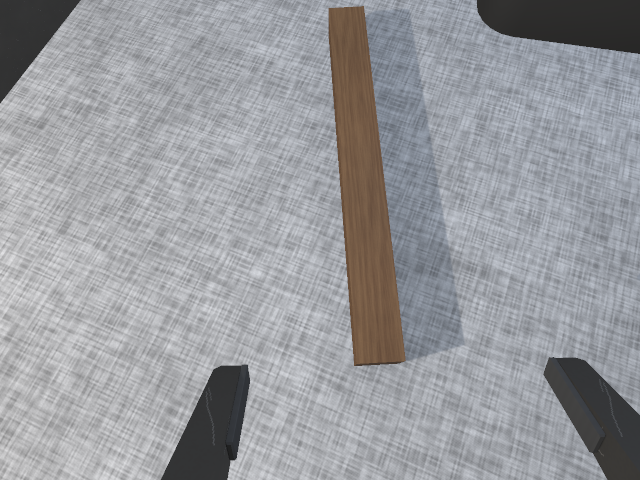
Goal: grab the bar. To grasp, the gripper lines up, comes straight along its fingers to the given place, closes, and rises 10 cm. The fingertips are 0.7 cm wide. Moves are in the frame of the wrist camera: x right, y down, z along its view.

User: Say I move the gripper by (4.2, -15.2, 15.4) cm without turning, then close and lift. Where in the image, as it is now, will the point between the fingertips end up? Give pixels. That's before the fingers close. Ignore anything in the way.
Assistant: (417, 57)

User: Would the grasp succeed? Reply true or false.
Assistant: false

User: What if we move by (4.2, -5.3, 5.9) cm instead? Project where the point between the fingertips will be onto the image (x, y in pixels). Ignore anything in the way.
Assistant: (471, 196)
